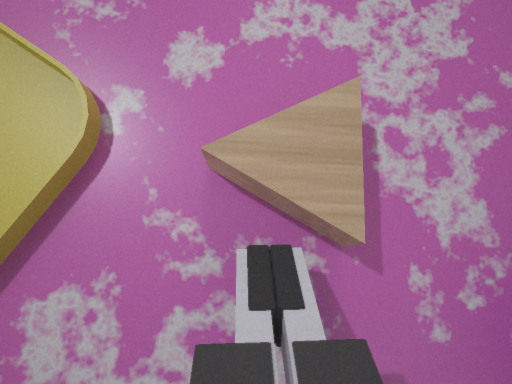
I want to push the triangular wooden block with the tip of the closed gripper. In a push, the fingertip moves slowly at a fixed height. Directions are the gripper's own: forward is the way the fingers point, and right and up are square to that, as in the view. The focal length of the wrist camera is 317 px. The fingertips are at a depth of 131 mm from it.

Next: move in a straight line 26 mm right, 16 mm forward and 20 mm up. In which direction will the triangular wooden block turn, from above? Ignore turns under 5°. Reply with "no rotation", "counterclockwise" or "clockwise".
counterclockwise

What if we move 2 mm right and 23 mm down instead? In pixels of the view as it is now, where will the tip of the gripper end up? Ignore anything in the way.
[271, 302]

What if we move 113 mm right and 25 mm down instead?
[510, 298]

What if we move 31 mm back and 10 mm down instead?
[274, 345]
